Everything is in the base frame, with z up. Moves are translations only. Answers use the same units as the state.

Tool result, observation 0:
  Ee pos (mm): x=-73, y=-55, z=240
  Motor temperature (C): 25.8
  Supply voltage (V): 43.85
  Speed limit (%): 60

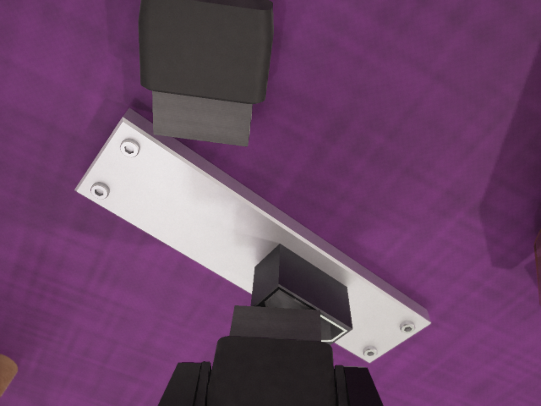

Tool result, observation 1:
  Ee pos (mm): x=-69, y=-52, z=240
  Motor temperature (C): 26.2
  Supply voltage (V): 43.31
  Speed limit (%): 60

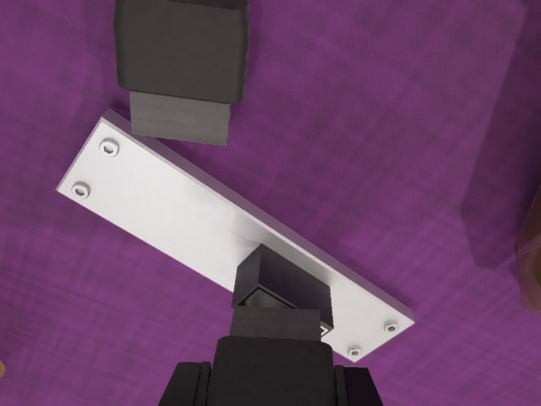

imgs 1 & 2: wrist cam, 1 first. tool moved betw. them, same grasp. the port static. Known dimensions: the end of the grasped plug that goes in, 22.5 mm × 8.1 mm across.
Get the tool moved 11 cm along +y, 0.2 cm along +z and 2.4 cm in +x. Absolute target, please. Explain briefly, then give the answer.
Now at x=-69, y=-52, z=240
Move by x=24, y=110, z=2
x: -69 + 24 = -45
y: -52 + 110 = 58
z: 240 + 2 = 242
So: x=-45, y=58, z=242

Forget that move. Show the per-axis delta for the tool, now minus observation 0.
x=4, y=3, z=0
